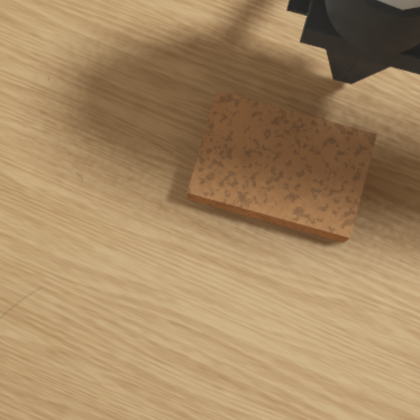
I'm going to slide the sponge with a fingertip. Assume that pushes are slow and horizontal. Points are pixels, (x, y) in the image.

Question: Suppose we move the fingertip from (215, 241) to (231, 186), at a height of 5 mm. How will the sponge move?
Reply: It slides, and turns clockwise by about 10° (seen from above).
